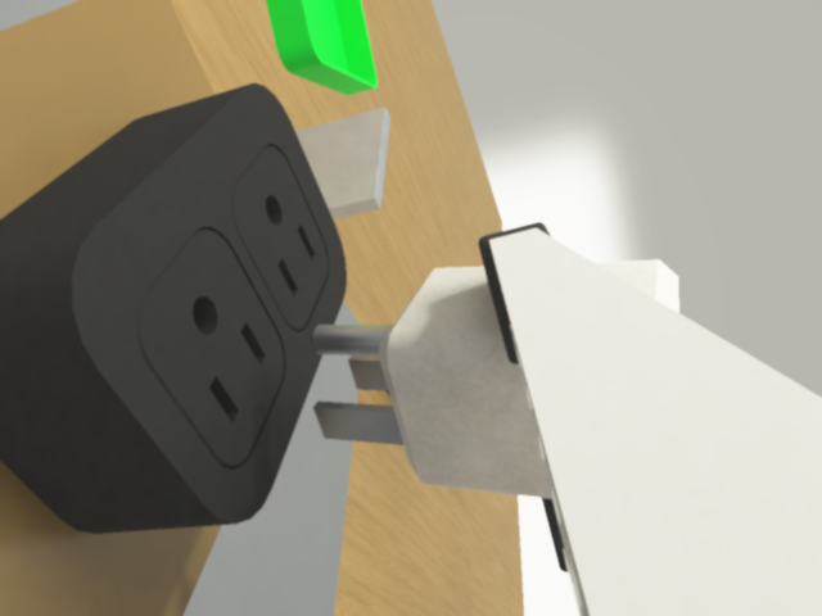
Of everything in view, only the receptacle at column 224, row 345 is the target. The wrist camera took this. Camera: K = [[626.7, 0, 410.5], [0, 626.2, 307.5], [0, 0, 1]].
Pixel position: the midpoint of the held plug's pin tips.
(328, 369)

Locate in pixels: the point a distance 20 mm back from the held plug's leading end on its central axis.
(443, 373)

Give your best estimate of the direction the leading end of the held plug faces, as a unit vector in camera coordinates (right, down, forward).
[-0.91, 0.01, 0.40]

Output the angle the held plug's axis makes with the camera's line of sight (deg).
59

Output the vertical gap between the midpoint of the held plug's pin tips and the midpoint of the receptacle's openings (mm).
11.1

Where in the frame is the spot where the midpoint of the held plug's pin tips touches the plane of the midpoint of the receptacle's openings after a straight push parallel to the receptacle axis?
(268, 378)

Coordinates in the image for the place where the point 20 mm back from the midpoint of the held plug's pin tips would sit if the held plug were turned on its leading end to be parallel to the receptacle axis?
(446, 352)

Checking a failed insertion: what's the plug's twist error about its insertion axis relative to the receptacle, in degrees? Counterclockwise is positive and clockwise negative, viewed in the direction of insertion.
-7°

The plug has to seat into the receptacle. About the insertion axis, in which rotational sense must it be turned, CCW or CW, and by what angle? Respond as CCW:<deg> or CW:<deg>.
CCW:7

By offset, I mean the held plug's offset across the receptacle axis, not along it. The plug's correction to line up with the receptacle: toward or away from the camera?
Toward

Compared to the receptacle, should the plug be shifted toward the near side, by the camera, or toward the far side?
Toward the near side, 11.1 mm.

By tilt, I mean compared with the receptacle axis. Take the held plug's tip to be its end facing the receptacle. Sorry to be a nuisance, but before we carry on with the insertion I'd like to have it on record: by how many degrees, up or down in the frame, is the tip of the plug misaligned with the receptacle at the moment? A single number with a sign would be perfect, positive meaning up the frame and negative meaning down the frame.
+9°

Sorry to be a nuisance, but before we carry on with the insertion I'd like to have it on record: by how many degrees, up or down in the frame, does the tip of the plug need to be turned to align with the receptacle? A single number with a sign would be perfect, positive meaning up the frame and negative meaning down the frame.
-9°

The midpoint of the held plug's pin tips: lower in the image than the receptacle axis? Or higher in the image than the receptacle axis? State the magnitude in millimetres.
6.2 mm lower

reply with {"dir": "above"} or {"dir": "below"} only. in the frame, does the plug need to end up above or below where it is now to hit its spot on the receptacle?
{"dir": "above"}

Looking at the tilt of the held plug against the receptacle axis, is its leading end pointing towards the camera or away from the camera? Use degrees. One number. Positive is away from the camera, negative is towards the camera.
7

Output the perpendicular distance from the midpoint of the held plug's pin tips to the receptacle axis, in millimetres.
12.8
